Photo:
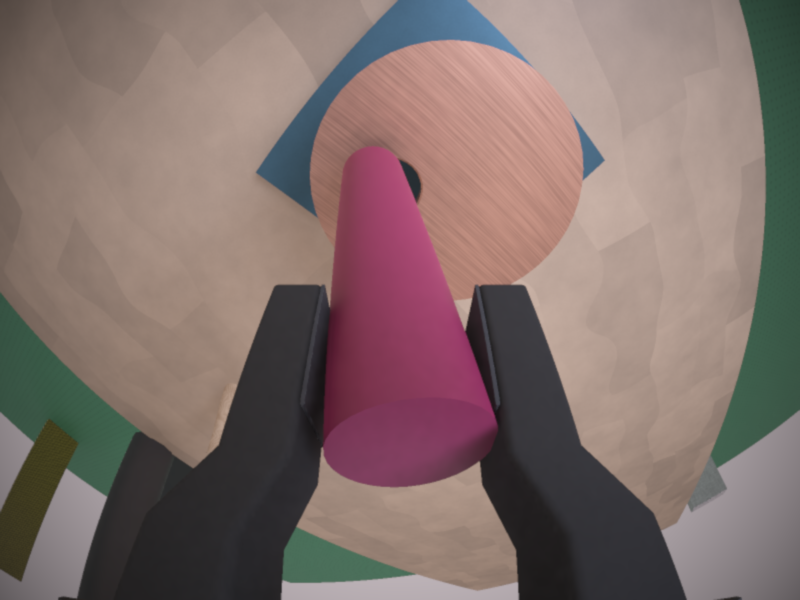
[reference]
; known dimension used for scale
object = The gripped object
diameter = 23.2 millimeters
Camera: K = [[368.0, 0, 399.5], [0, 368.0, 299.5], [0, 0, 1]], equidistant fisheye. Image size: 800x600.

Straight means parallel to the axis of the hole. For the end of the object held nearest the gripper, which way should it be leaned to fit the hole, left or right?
left
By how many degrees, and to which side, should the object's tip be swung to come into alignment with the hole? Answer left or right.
5 degrees, right
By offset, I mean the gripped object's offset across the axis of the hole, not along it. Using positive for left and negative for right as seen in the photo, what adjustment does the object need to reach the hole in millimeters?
-7.5 mm
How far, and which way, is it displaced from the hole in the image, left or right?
7.5 mm left
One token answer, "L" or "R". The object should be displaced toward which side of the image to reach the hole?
R
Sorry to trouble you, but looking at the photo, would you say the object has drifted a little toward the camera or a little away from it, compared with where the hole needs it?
toward
